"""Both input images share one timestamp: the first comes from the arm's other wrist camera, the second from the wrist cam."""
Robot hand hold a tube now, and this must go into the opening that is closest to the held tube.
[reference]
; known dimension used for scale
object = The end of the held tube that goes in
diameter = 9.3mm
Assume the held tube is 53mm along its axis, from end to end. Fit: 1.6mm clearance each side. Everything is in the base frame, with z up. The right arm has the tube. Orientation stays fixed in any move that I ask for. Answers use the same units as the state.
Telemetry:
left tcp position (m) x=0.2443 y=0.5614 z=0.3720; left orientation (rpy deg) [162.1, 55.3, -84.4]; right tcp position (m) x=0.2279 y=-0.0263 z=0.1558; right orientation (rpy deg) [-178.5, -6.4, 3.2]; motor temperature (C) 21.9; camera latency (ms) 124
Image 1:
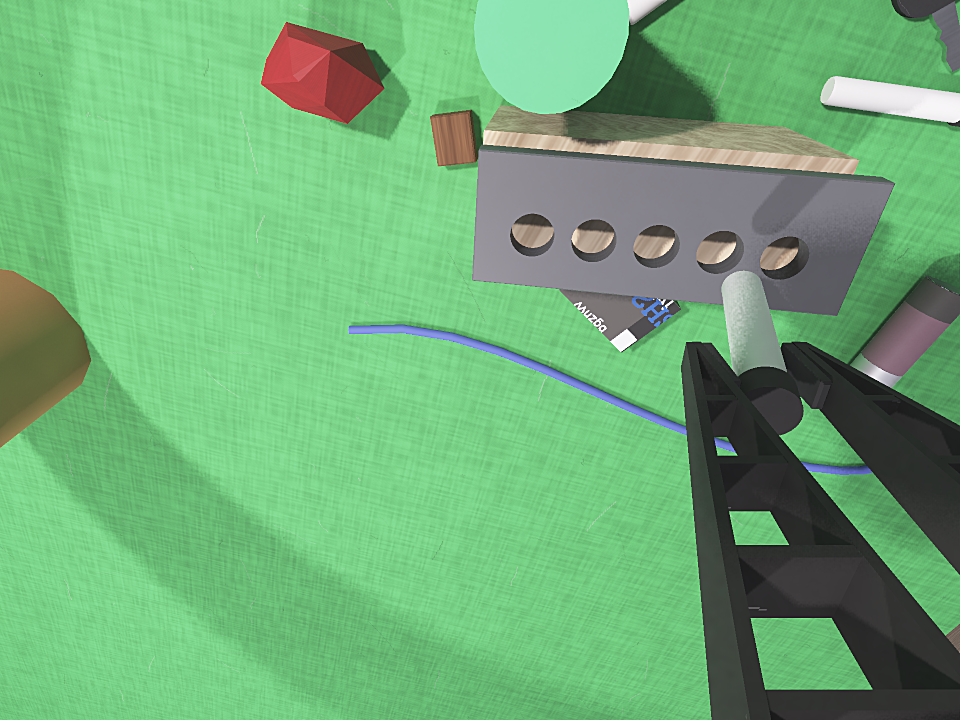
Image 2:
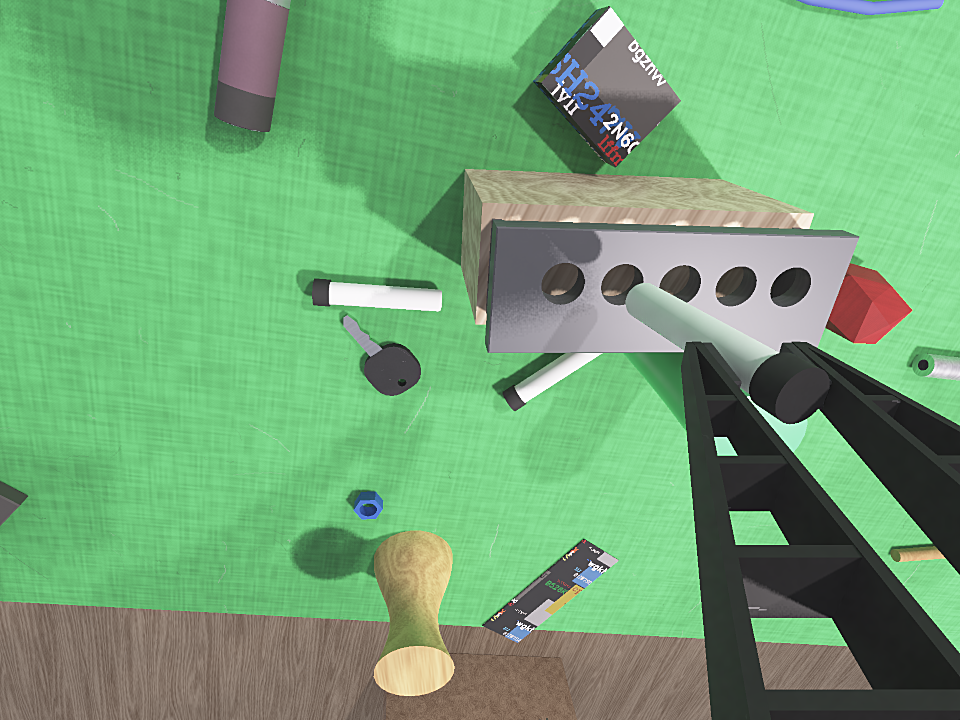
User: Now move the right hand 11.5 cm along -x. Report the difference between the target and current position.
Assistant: x=-0.1150 y=0.0000 z=0.0000
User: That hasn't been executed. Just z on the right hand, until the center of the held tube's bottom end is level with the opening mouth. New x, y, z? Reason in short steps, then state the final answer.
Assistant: Now at x=0.2279 y=-0.0263 z=0.1558
Move by x=0.0000 y=0.0000 z=-0.0170
x: 0.2279 + 0.0000 = 0.2279
y: -0.0263 + 0.0000 = -0.0263
z: 0.1558 - 0.0170 = 0.1388
Answer: x=0.2279 y=-0.0263 z=0.1388
